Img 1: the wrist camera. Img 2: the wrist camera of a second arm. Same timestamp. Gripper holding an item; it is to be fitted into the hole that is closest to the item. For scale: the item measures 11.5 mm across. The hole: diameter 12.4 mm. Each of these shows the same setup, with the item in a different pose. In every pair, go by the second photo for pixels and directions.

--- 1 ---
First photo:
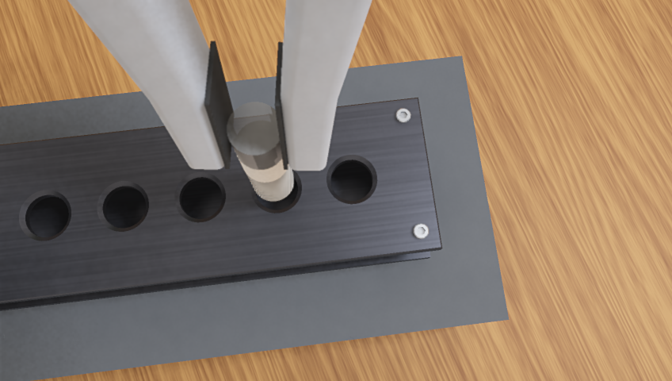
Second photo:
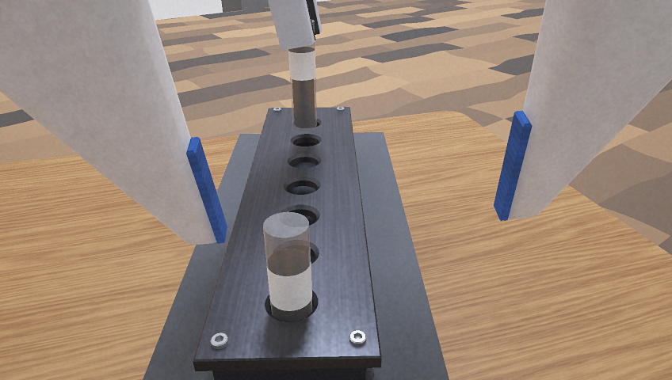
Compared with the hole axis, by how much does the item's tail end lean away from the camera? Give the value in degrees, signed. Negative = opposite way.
0.0
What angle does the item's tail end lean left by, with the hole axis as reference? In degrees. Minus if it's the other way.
0.0
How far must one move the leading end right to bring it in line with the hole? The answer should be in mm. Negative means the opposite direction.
+0.2

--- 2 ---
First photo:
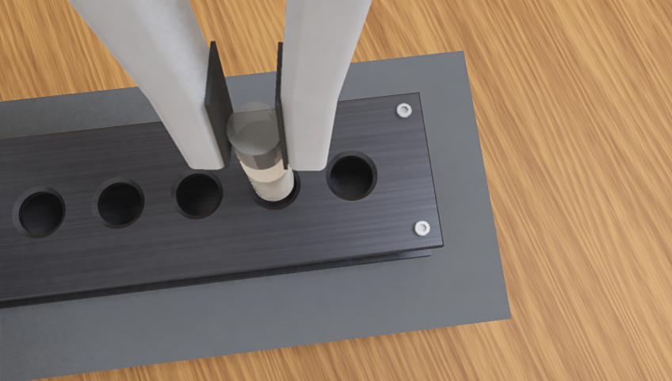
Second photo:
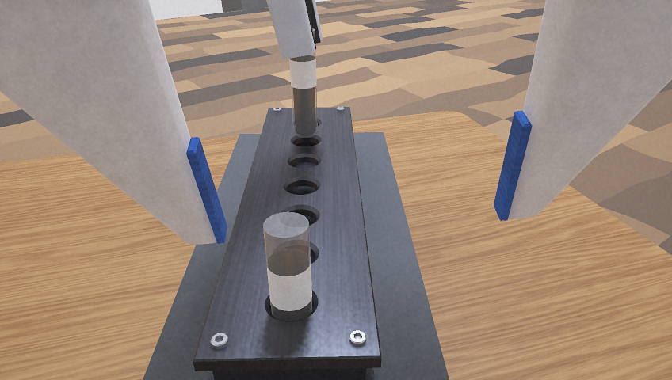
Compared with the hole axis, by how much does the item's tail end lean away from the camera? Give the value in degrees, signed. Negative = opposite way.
0.0
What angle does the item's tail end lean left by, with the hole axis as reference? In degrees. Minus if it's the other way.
0.0
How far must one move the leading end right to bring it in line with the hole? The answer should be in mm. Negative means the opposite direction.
0.0
